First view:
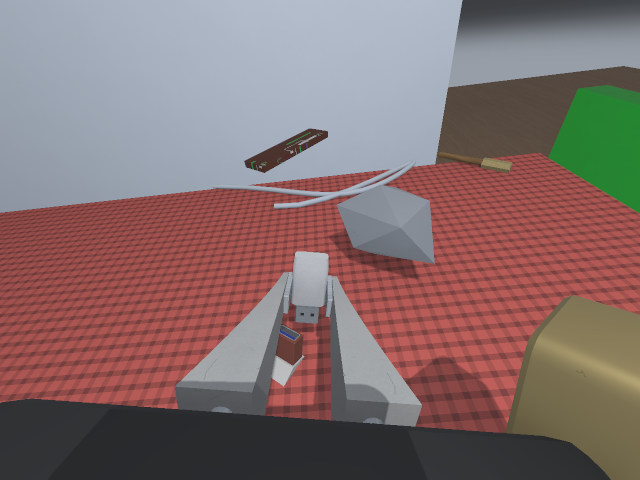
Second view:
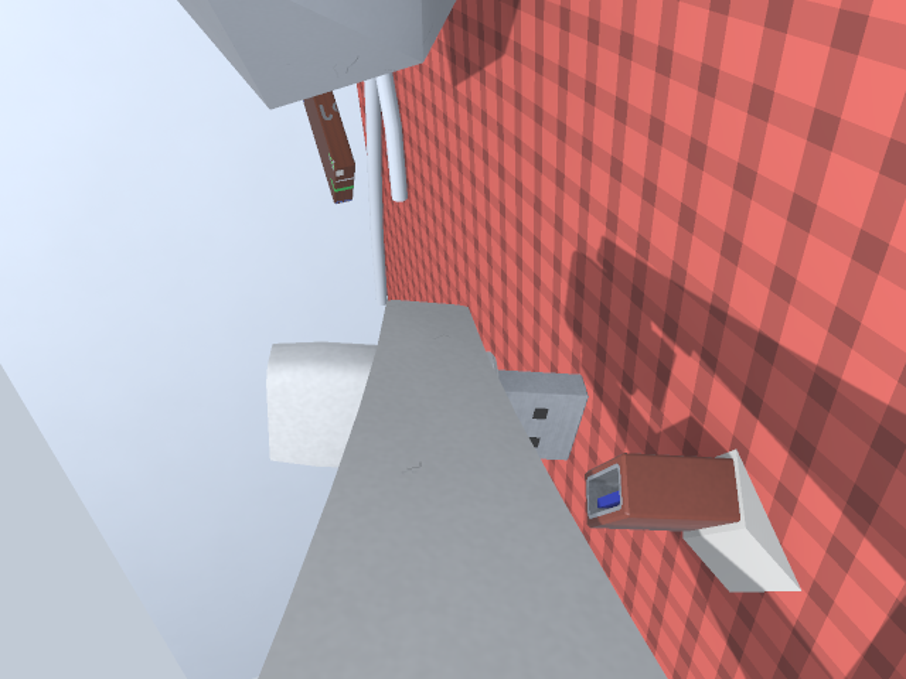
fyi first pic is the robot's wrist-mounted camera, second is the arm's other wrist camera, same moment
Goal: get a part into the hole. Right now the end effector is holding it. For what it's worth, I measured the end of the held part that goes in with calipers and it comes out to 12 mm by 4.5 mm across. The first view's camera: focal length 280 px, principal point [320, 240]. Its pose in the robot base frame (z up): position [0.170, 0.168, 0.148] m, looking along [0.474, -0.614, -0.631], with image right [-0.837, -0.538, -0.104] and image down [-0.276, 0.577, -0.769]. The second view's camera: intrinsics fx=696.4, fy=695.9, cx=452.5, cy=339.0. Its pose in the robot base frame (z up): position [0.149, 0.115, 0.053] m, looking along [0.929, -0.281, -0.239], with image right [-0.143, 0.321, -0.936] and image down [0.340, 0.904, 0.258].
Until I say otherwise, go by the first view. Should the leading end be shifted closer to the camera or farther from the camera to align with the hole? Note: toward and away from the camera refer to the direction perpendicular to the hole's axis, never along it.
closer
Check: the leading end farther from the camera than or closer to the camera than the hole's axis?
farther
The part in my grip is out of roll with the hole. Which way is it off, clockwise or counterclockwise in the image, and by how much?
Counterclockwise, by 32.2°.
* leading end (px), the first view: [306, 320]
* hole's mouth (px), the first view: [287, 332]
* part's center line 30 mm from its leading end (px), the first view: [310, 272]
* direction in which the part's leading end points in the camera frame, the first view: [-0.08, 0.92, 0.38]
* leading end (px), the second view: [575, 418]
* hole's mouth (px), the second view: [603, 492]
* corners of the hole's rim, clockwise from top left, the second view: [587, 481], [618, 467], [620, 505], [589, 515]
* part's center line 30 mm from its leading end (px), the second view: [349, 407]
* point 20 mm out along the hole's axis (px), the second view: [460, 486]
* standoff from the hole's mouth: 6 mm
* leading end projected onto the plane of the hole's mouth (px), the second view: [614, 420]
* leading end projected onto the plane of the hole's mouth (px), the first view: [306, 328]
